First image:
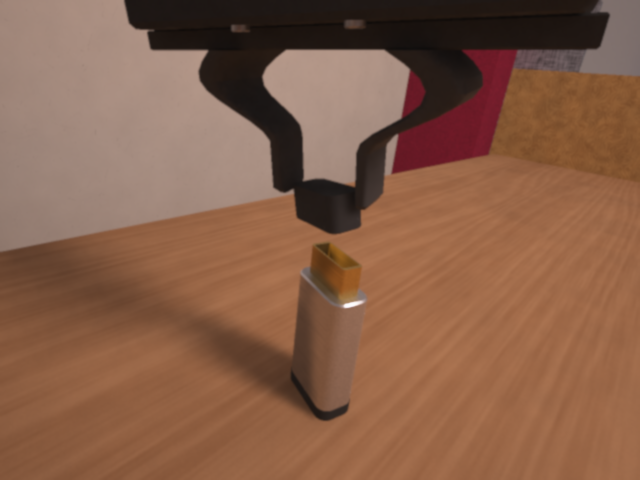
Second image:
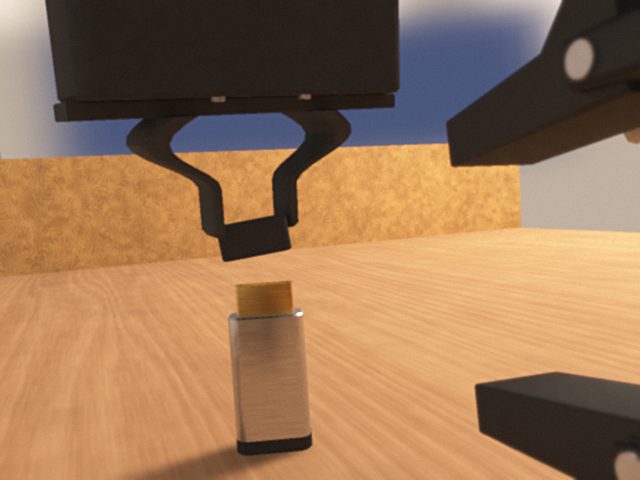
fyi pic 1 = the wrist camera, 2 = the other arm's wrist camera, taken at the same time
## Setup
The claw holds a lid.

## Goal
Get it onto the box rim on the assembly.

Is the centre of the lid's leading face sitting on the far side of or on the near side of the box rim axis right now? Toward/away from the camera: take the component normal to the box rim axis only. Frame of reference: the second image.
near side
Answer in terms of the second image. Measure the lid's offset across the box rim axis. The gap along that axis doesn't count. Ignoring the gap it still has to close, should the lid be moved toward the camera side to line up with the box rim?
No
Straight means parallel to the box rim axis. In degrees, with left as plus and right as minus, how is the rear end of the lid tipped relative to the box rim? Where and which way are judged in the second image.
+7°
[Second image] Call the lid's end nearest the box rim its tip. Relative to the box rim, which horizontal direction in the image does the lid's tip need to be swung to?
Left
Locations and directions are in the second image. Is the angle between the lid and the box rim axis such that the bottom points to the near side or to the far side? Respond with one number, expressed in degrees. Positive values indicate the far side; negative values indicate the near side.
8
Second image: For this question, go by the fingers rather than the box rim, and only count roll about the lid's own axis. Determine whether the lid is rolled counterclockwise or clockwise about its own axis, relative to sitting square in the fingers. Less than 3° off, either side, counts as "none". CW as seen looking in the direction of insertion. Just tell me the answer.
clockwise
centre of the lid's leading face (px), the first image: (327, 221)
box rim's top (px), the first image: (336, 254)
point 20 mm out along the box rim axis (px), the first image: (343, 202)
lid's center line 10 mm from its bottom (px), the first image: (325, 193)
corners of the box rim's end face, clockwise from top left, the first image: (311, 243), (329, 241), (363, 266), (344, 270)
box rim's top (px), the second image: (263, 283)
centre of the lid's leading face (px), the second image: (257, 252)
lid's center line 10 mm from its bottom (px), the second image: (252, 228)
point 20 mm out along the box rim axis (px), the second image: (260, 234)
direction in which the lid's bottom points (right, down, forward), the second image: [0.18, 0.96, 0.21]
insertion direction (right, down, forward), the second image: [0.06, 1.00, 0.07]
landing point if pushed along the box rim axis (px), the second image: (259, 285)
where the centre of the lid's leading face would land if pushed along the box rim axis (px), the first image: (323, 254)
